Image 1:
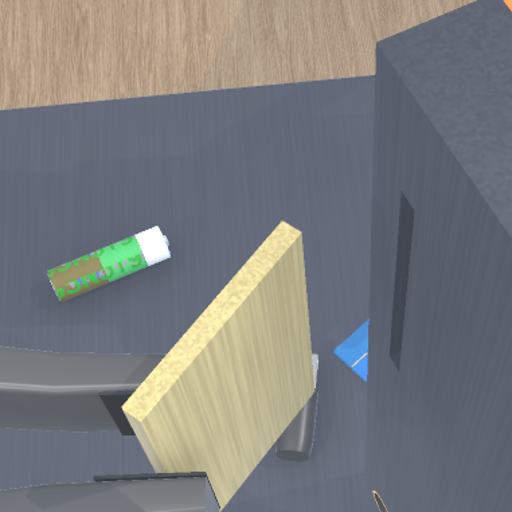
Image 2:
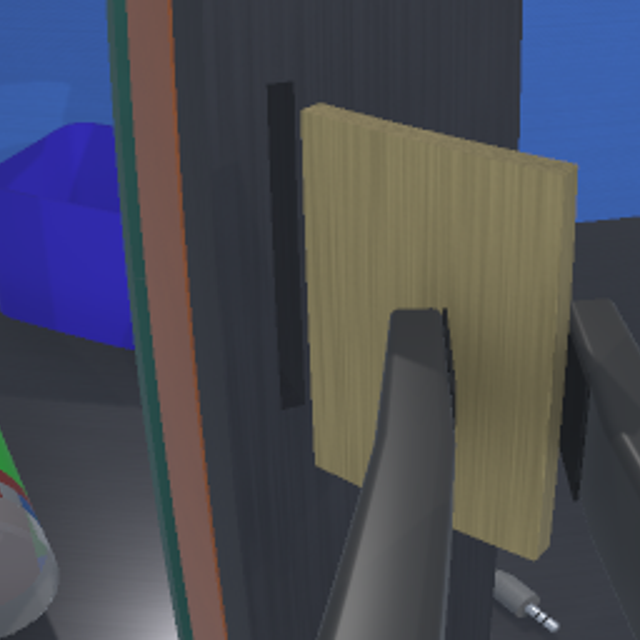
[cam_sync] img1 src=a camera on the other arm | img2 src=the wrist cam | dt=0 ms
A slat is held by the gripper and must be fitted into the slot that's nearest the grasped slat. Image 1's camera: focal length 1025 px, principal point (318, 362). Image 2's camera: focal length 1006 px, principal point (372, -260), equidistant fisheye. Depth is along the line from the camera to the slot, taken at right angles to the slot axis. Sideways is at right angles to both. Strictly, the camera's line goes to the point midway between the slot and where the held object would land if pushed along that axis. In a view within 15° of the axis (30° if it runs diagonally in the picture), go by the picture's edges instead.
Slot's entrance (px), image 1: (400, 294)
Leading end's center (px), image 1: (301, 317)
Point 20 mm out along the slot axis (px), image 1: (310, 335)
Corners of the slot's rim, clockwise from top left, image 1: (401, 190), (414, 210), (399, 372), (389, 355)
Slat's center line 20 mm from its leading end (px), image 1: (238, 395)
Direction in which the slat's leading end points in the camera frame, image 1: [0.59, -0.74, 0.33]
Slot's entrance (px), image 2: (286, 259)
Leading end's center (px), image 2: (315, 300)
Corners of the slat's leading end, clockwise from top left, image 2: (300, 109), (318, 102), (330, 453), (314, 464)
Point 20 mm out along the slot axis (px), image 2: (331, 313)
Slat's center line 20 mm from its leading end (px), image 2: (423, 342)
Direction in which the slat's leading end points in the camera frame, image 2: [-0.79, 0.02, 0.62]
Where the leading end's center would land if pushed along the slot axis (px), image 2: (270, 244)
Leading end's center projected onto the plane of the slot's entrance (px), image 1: (394, 275)
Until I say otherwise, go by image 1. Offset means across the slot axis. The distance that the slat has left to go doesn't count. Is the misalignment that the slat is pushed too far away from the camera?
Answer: No
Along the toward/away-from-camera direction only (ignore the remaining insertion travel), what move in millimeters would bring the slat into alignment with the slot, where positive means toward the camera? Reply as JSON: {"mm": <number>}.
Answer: {"mm": -1.9}
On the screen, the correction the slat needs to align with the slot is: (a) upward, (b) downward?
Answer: (b) downward
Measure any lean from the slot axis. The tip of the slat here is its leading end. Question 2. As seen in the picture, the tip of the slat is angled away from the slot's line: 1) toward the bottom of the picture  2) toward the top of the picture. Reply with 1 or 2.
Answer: 2
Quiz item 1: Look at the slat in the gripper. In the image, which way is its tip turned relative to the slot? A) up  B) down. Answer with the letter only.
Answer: A
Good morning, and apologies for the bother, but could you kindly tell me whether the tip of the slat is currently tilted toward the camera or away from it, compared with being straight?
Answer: Away
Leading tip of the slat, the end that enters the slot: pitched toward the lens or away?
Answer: Away
